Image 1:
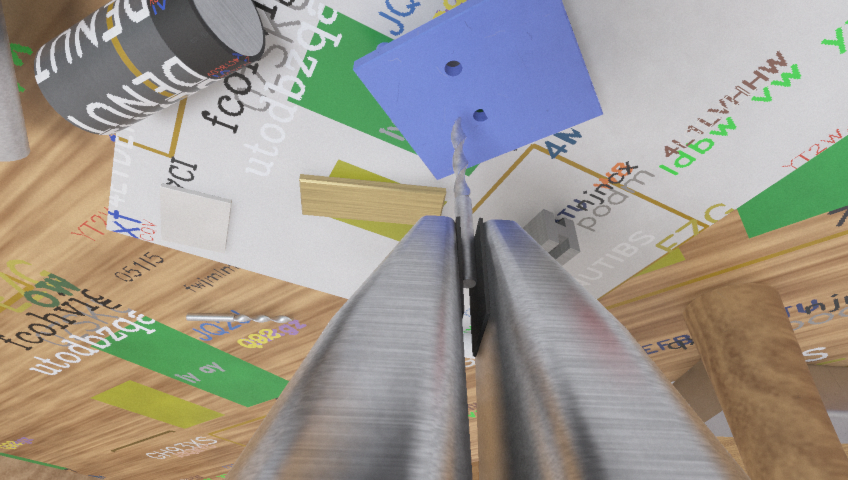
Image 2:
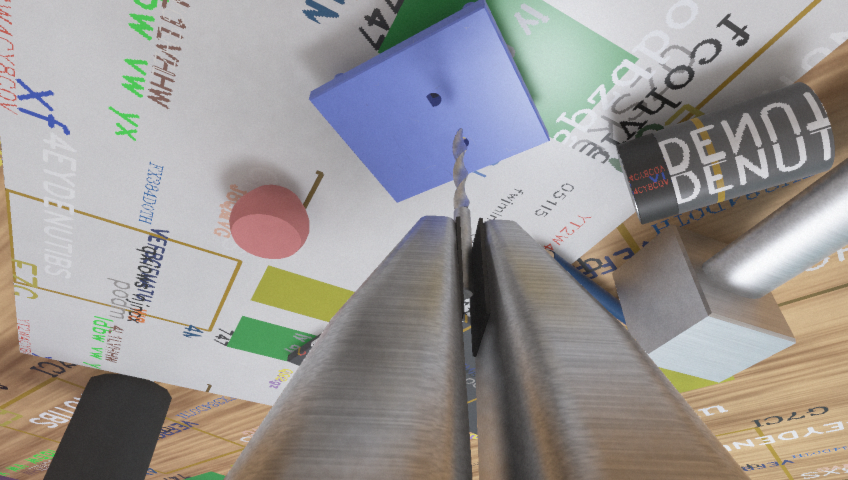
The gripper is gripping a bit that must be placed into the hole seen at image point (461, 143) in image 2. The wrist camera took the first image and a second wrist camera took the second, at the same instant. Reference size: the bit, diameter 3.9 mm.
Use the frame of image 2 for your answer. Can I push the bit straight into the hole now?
Not yet. Shift the bit 0.0102 m away from the viewer. Then slide it straight in.
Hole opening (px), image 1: (453, 68)
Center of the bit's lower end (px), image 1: (457, 122)
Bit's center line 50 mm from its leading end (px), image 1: (467, 279)
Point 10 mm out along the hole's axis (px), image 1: (454, 92)
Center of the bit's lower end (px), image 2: (459, 133)
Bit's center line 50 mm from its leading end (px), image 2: (464, 290)
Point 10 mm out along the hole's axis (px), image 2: (462, 165)
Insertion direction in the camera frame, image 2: [0.01, -0.76, 0.65]
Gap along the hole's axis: 0.0088 m
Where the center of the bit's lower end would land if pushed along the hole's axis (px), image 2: (458, 113)
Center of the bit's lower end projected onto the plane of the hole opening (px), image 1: (456, 101)
